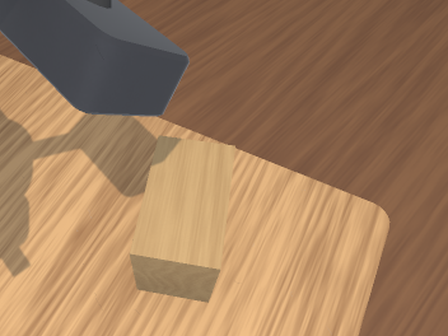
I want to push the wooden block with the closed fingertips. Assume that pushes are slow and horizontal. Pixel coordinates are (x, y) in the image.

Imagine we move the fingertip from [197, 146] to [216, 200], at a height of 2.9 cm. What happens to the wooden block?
It slides, and turns clockwise by about 30° (seen from above).
